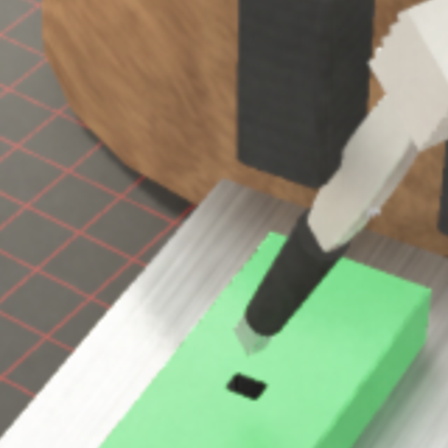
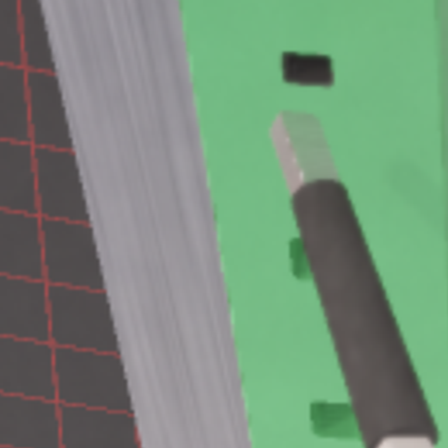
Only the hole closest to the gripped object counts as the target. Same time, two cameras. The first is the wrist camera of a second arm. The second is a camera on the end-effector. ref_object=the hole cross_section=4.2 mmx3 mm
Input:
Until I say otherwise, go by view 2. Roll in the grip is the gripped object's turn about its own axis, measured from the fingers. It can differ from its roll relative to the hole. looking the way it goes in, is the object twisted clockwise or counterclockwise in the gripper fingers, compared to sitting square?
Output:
clockwise

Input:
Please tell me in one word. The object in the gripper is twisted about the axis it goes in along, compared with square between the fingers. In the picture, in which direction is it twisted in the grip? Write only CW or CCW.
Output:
CW

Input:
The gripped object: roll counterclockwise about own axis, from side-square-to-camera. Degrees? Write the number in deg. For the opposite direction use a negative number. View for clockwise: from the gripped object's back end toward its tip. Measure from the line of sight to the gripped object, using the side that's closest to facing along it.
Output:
-36

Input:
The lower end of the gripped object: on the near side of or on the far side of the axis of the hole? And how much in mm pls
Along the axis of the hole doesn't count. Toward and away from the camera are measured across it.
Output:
0.1 mm to the near side

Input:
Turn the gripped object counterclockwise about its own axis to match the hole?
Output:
yes

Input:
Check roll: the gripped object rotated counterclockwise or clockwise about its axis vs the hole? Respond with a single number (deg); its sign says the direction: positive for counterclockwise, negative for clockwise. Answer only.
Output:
-29

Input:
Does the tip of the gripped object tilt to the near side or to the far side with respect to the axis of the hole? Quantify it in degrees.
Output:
8° to the near side

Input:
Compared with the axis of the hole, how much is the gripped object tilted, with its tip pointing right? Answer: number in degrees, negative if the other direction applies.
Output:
-28

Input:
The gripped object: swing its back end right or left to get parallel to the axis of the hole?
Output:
left
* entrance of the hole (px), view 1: [246, 386]
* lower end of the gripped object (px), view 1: [248, 340]
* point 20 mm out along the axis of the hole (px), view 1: [248, 257]
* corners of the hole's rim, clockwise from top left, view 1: [236, 372], [268, 384], [256, 400], [224, 388]
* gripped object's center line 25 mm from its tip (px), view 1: [305, 259]
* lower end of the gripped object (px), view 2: [292, 120]
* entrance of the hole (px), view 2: [307, 69]
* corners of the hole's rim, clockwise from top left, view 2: [281, 52], [330, 56], [333, 86], [284, 82]
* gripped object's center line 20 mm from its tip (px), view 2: [359, 317]
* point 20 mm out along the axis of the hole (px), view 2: [264, 220]
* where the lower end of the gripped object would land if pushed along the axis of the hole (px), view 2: [307, 68]
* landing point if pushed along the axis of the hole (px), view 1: [247, 385]

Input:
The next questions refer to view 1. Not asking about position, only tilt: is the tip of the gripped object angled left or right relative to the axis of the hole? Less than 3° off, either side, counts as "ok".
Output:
left

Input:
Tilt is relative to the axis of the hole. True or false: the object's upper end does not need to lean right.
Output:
true
